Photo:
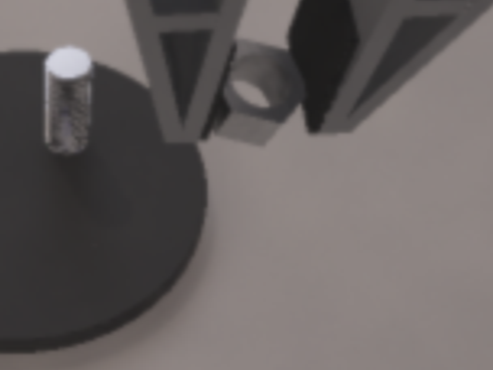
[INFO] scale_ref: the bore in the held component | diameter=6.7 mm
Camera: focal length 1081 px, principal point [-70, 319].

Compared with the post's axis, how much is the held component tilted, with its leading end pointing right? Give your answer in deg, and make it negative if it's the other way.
-15.1
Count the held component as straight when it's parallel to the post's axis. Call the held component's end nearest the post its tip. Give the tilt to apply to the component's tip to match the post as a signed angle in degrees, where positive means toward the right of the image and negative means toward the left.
+15.1°
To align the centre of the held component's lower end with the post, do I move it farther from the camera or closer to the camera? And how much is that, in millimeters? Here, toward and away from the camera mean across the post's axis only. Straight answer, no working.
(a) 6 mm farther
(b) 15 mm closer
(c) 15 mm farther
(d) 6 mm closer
c
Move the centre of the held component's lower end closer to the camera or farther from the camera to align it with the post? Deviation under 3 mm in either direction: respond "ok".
farther
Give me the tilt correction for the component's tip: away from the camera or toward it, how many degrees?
Toward the camera, 9.2°
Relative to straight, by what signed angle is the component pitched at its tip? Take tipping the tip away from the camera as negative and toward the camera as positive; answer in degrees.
-9.2°
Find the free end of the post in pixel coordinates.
[68, 62]
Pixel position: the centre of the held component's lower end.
[241, 106]
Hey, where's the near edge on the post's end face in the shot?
[66, 78]
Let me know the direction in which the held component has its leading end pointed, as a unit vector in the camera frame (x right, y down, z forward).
[-0.15, 0.36, 0.92]
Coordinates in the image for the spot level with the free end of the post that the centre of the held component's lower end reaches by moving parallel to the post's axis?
[228, 162]
